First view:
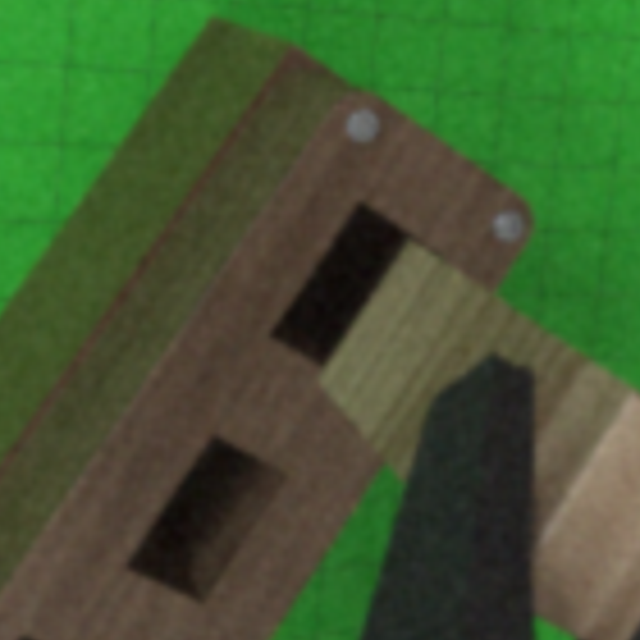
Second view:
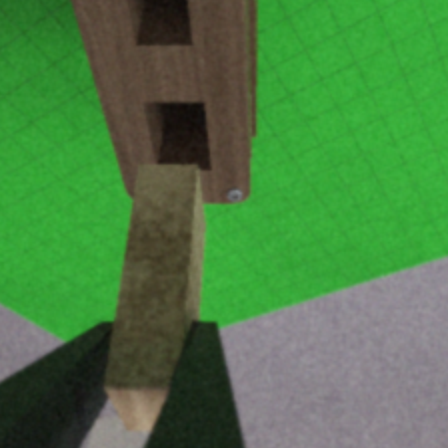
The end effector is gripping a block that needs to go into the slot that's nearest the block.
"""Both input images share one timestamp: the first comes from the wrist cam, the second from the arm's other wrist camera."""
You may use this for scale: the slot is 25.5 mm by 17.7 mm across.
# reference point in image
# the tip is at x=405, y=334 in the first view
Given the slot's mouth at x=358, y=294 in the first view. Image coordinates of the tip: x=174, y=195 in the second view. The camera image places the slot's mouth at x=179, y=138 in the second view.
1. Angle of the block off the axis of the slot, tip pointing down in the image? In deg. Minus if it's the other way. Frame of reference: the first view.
0

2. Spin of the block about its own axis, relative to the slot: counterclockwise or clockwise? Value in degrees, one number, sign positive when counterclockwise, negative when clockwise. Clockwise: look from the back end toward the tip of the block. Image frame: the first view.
0

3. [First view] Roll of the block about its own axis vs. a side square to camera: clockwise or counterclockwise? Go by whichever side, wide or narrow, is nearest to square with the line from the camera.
counterclockwise

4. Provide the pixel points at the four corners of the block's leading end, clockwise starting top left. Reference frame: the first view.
x=410, y=243, x=486, y=293, x=401, y=424, x=320, y=378

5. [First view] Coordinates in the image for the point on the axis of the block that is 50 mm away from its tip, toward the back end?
x=552, y=463

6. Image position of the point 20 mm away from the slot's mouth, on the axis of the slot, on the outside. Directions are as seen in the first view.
x=398, y=329

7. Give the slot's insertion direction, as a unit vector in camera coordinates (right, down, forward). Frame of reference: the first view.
[-0.43, -0.12, 0.89]

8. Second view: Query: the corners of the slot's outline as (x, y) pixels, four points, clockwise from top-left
x=142, y=102, x=204, y=102, x=211, y=170, x=157, y=170

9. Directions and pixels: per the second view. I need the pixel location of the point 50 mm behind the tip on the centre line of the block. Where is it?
x=158, y=346

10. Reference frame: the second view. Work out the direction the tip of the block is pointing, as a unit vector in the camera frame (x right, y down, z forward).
[0.00, -0.87, 0.50]

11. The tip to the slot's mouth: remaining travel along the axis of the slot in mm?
24 mm

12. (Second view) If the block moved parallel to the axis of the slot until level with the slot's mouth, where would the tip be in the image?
x=180, y=138

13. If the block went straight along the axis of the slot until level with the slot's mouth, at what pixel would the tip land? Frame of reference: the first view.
x=356, y=293
